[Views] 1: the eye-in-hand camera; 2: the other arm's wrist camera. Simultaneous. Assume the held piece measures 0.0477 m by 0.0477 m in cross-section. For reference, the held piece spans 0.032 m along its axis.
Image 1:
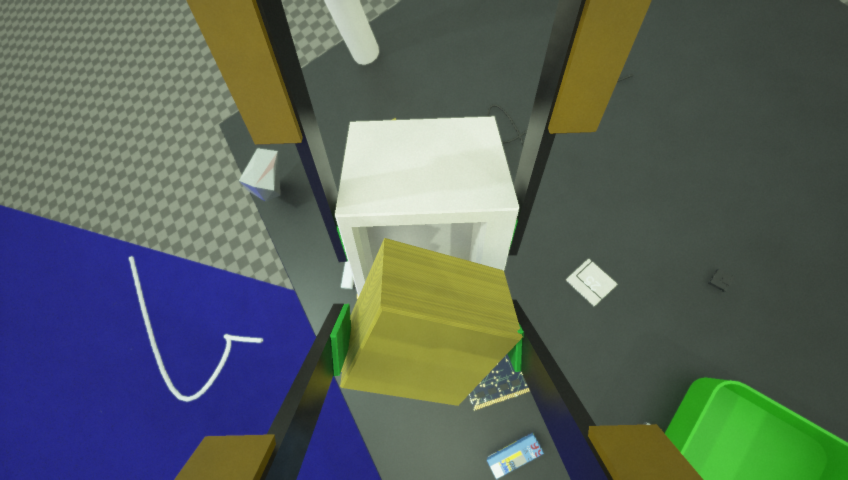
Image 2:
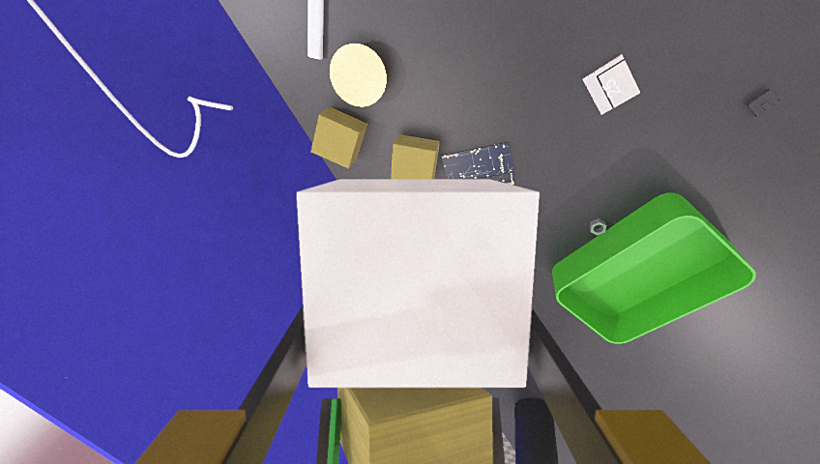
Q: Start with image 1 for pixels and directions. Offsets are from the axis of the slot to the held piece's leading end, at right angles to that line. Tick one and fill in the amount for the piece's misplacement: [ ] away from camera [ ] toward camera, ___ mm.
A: Toward camera, 3 mm

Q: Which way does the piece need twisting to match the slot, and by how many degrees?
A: Counterclockwise, 24°

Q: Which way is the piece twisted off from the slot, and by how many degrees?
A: Clockwise, 24°

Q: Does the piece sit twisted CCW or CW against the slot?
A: It sits twisted 24° CW.

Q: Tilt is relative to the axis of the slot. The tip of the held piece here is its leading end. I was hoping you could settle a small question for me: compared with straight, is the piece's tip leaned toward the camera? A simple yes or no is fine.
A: No

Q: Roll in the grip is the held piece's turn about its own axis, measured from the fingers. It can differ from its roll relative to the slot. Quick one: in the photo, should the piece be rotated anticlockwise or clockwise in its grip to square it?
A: It should be rotated anticlockwise in its grip.
